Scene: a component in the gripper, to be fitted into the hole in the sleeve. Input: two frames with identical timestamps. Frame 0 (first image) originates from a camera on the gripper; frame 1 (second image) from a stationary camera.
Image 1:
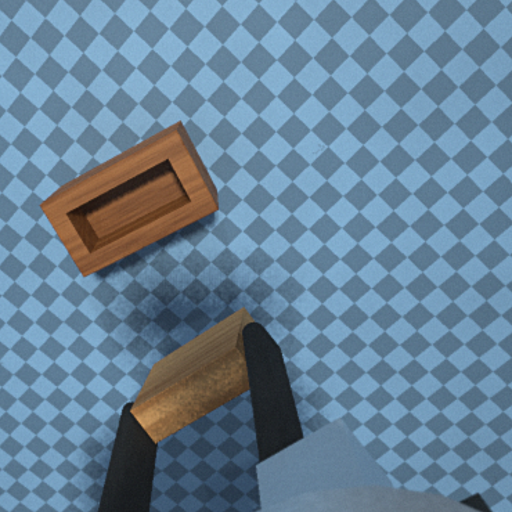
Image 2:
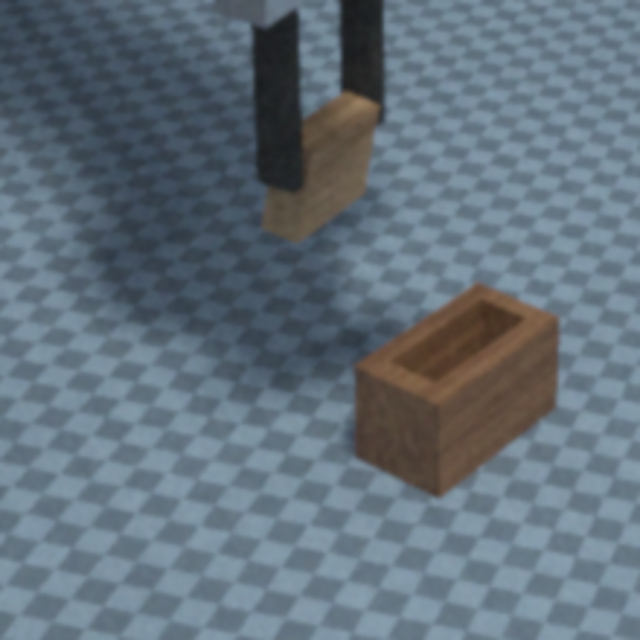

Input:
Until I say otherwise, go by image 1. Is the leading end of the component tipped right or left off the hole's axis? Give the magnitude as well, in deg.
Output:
right, 8°
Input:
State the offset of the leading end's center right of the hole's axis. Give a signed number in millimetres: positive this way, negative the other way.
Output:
31.6
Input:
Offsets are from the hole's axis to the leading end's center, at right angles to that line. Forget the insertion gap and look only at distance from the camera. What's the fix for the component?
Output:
Move it toward the camera.
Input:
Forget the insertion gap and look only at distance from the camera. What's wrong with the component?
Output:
Too far from the camera.
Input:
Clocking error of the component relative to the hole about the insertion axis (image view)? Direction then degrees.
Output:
CCW 10 deg
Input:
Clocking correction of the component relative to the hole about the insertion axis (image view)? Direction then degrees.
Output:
CW 10 deg
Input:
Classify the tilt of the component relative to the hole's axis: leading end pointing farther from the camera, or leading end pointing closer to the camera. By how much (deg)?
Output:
farther, 2°
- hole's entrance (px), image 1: [127, 207]
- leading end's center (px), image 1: [208, 350]
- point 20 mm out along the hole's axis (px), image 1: [118, 225]
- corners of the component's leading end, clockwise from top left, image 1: [154, 363], [244, 306], [266, 336], [175, 391]
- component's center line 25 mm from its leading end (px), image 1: [195, 392]
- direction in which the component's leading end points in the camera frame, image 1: [0.22, -0.24, 0.95]
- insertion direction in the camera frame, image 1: [0.08, -0.31, 0.95]
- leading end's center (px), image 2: [314, 211]
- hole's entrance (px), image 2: [459, 339]
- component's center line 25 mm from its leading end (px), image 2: [327, 129]
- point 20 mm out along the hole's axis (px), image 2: [460, 275]
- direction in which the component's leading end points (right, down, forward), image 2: [-0.24, 0.86, 0.45]
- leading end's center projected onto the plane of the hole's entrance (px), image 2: [316, 291]
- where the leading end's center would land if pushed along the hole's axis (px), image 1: [208, 313]
